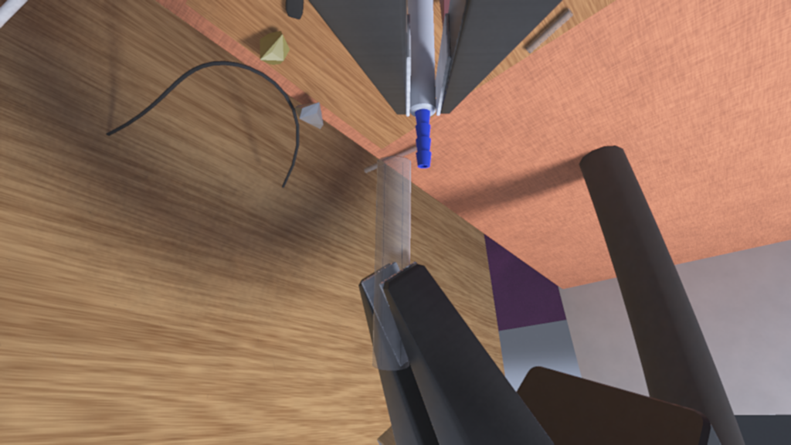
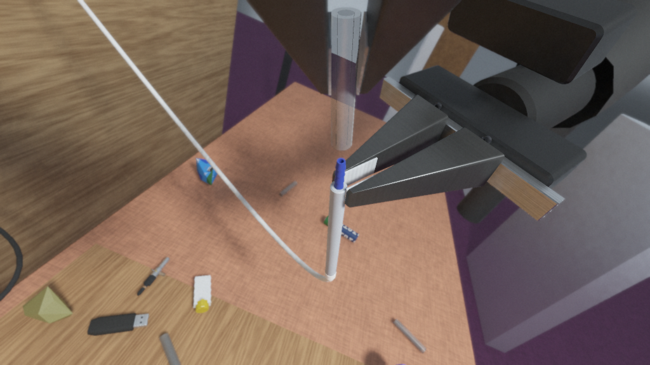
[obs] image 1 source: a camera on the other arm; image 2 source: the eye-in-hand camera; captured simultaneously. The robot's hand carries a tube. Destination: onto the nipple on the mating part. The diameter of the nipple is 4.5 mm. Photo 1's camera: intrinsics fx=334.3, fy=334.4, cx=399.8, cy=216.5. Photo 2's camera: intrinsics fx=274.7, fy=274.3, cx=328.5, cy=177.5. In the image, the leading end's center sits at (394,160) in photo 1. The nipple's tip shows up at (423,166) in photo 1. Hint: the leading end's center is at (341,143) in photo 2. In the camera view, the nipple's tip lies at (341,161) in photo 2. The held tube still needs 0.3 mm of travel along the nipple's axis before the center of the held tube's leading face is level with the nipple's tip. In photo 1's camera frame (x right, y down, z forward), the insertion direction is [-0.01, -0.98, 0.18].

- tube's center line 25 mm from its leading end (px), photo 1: (392,255)
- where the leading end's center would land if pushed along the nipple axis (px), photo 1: (394,159)
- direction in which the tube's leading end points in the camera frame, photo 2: [0.01, 0.64, 0.76]
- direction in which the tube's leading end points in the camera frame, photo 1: [0.01, -0.99, 0.15]
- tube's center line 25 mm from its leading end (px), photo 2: (343,93)
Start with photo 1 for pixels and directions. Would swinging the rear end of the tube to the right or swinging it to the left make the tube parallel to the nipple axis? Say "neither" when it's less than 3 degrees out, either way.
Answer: neither
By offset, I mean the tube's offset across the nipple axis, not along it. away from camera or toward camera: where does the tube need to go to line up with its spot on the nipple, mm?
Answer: away from camera, 5.9 mm
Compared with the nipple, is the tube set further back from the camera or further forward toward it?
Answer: Further forward
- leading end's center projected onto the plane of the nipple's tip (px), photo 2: (341,144)
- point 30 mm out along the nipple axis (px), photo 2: (347,97)
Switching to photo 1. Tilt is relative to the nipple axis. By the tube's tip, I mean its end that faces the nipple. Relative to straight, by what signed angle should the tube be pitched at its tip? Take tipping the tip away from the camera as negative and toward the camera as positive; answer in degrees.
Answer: -2°
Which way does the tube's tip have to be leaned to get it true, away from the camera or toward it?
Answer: Away
